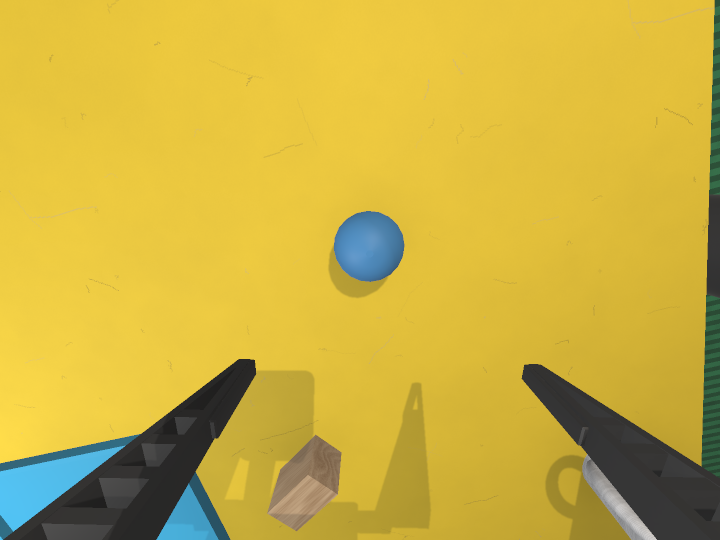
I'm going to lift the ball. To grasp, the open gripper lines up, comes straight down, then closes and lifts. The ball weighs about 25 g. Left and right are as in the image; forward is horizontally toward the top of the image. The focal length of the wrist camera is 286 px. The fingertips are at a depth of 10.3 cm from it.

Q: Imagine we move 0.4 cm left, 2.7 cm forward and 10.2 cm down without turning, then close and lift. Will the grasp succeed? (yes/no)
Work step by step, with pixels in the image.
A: Open fingertips: [300, 243] and [441, 245]
Their height above the table: 0.4 cm
Way in: clear.
The fingers overlap it by 4.0 cm from their tips.
Width at the pads: 4.2 cm
Once gripped, the pads press on it head-on.
Weight: about 25 g
Center of mass: [369, 246], 0.2 cm horizontally from the middle of where it's gripped
The pads can hold that.
Answer: yes
